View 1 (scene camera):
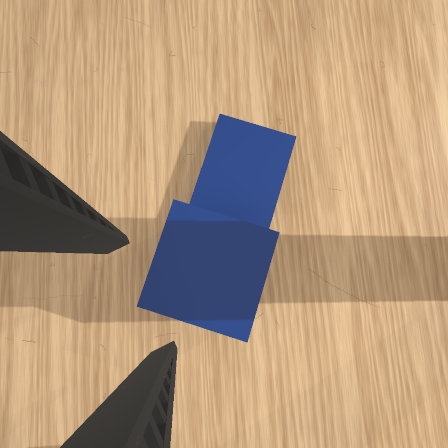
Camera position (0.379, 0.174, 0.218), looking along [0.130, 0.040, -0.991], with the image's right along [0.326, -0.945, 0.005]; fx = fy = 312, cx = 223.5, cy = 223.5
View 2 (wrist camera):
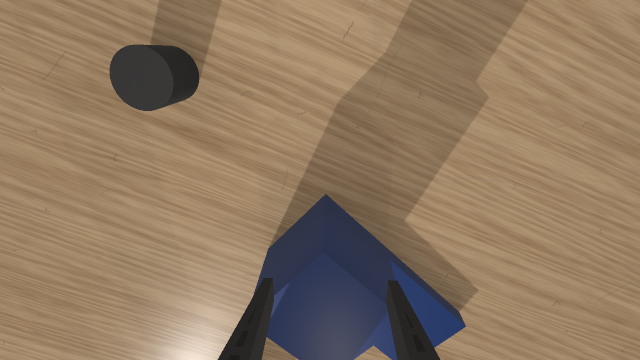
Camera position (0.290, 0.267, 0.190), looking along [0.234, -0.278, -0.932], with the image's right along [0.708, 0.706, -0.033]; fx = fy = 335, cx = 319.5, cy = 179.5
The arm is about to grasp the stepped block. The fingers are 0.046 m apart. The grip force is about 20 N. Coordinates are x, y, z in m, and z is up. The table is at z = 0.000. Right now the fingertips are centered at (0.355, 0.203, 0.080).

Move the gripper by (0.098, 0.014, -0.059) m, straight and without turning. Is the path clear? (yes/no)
no
